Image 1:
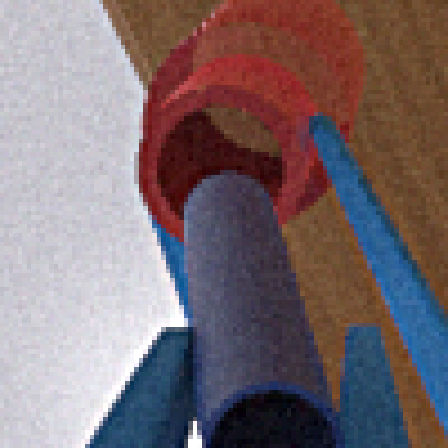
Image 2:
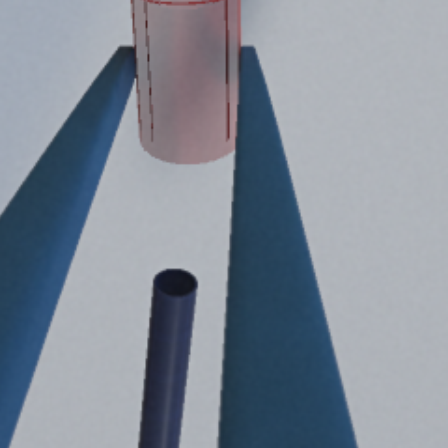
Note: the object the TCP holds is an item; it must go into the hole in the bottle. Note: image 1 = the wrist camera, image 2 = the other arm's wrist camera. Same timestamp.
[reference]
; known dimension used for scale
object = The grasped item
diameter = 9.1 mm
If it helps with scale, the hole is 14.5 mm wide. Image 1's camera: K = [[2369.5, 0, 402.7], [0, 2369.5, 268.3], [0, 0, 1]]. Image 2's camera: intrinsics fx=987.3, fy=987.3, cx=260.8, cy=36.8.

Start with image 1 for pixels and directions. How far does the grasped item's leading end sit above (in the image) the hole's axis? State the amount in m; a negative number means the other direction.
0.0006
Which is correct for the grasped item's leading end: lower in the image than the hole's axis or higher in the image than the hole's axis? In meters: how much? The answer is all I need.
0.0006 m higher
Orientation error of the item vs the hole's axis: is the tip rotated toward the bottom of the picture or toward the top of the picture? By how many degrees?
1° down
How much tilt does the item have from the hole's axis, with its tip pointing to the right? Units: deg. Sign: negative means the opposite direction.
-7
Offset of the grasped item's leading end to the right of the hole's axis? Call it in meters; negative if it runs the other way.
0.0041
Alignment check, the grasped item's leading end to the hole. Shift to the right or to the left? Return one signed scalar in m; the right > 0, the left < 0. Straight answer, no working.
-0.0041
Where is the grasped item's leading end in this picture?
[229, 218]
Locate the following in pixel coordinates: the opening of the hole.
[220, 169]
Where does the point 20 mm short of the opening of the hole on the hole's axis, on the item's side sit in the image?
[202, 199]
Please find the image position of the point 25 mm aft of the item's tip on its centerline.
[238, 265]
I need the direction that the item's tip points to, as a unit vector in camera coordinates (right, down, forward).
[-0.10, -0.19, 0.98]
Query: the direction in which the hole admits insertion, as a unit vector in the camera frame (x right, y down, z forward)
[0.02, -0.20, 0.98]
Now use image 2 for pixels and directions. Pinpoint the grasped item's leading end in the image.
[175, 282]
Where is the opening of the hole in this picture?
[190, 135]
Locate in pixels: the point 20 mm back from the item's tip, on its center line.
[167, 357]
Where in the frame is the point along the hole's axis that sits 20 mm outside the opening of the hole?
[193, 220]
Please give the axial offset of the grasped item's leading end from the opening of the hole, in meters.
0.0348
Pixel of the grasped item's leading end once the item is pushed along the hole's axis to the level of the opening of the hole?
[168, 138]
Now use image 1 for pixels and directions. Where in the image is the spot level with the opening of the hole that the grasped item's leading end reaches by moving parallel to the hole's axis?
[256, 164]
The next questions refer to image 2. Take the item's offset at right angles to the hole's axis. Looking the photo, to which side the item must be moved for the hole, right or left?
Right
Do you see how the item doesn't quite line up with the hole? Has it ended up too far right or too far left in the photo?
It's ended up too far left.
